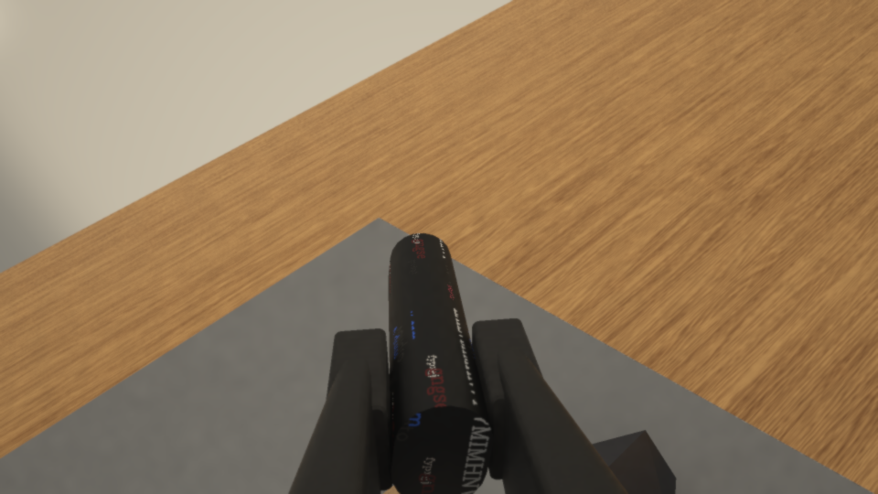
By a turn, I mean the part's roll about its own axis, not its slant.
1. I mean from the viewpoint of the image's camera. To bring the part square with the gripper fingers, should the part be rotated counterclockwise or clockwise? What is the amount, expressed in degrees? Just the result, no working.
Counterclockwise, 9°
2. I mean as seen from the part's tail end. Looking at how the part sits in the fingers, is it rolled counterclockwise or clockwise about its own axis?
Clockwise
